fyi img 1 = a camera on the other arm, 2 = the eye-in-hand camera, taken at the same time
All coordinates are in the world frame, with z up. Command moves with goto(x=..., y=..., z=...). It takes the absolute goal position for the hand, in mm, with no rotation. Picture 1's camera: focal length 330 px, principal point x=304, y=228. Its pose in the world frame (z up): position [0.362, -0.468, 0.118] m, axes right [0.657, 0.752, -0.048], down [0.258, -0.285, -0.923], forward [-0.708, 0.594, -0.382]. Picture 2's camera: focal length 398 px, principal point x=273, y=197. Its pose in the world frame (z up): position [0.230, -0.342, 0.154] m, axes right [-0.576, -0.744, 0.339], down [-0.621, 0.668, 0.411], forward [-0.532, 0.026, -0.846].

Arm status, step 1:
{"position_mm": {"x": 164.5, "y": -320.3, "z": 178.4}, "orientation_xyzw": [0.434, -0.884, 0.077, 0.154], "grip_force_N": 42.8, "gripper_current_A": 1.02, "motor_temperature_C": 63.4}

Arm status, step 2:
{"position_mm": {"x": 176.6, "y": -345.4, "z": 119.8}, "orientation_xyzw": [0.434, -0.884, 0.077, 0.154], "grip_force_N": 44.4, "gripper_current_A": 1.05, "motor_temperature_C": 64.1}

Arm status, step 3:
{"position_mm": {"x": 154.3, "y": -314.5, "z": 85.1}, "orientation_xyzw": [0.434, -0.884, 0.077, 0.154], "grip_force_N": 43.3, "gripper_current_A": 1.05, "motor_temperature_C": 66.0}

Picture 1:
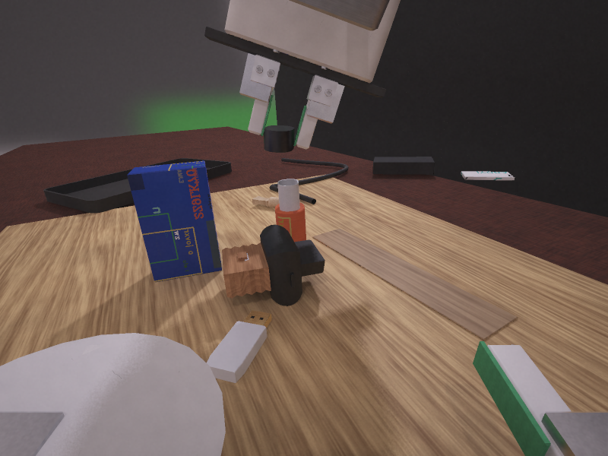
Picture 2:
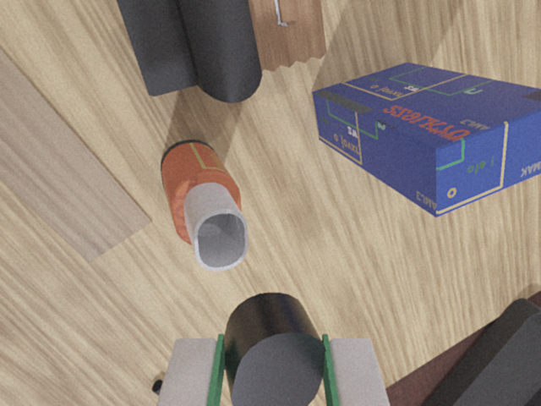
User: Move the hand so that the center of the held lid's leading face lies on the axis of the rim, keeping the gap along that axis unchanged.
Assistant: goto(x=170.5, y=-320.5, z=85.1)
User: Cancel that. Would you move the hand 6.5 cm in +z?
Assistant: goto(x=154.3, y=-314.5, z=150.1)
